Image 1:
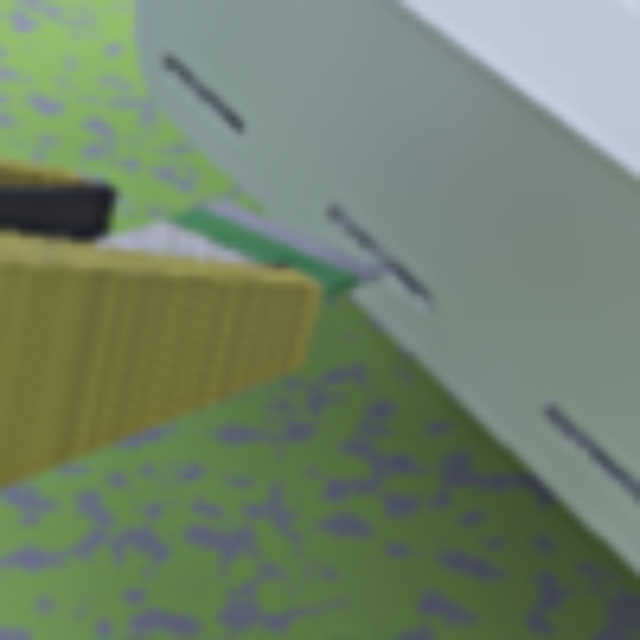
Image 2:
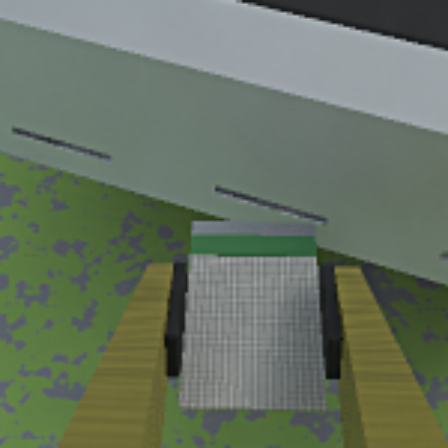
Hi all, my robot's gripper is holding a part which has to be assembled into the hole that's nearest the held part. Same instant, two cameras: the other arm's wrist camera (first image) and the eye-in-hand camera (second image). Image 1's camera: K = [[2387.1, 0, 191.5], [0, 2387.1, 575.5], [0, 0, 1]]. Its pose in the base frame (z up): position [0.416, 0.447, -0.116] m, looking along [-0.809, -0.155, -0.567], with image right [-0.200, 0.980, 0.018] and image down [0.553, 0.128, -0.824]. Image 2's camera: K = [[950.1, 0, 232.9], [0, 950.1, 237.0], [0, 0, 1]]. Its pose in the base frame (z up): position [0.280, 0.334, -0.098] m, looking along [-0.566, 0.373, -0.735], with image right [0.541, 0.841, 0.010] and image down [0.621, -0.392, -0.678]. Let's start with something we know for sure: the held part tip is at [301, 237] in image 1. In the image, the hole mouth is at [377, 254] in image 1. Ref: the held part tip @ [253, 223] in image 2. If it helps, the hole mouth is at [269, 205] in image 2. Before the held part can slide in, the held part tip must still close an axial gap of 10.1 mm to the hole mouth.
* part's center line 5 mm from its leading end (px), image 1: [271, 247]
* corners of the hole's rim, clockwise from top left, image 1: [329, 203], [430, 295], [429, 309], [328, 216]
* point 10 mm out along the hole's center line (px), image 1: [301, 269]
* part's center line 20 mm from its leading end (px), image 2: [253, 294]
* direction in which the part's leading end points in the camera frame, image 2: [0.02, -0.68, 0.73]
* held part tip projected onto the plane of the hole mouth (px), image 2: [270, 191]
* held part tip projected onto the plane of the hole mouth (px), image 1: [380, 223]
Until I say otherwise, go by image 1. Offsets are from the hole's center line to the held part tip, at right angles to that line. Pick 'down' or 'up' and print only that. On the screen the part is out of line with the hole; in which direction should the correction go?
down
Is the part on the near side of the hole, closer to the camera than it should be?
Yes
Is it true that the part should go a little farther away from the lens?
Yes
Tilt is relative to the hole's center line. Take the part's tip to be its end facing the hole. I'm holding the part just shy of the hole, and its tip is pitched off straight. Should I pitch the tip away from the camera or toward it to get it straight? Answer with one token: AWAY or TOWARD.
TOWARD
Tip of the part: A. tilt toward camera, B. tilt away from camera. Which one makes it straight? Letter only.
A
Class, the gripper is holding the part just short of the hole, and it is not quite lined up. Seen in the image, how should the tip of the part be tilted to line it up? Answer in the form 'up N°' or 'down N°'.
down 6°
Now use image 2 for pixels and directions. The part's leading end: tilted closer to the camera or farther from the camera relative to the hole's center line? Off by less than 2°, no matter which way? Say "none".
farther
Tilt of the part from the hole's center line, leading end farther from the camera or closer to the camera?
farther
